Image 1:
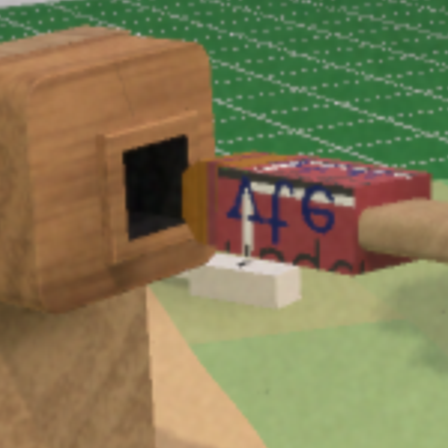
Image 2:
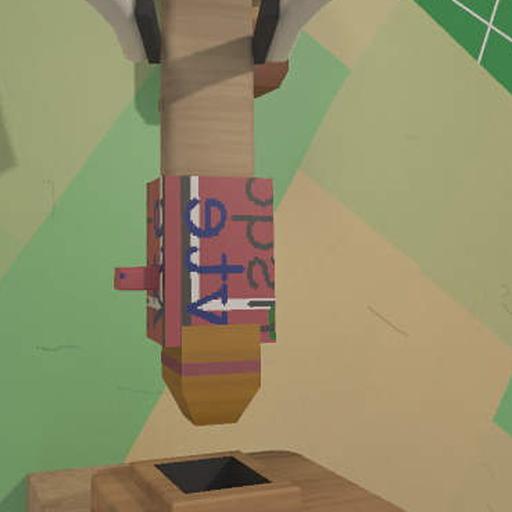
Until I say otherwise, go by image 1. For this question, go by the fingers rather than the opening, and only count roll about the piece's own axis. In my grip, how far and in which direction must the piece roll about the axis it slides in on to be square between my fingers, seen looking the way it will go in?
18° clockwise
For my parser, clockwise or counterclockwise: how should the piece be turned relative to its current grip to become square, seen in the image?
clockwise
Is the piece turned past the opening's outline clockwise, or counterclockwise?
clockwise
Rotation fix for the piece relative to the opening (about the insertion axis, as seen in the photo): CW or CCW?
CCW
